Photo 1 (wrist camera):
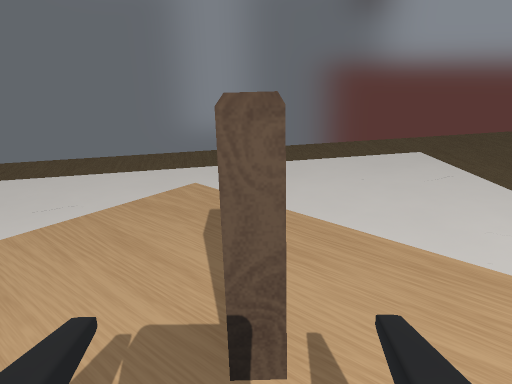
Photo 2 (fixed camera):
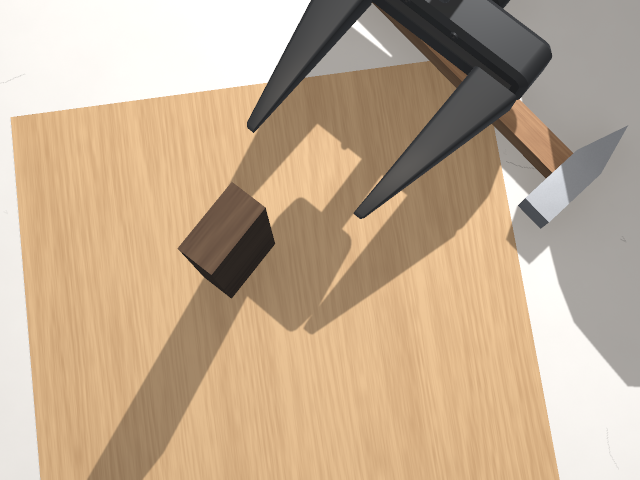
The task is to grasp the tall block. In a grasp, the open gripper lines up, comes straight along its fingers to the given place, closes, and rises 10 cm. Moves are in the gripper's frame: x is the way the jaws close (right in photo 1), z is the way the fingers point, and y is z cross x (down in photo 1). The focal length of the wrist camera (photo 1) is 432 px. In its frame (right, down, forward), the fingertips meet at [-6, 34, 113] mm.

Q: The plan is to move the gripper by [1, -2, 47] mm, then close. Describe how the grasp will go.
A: It's held firmly, and lifts cleanly.

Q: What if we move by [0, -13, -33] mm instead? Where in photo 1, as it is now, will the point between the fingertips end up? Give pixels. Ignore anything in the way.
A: [217, 372]

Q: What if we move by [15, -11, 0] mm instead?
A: [290, 284]

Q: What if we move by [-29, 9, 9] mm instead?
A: [139, 329]
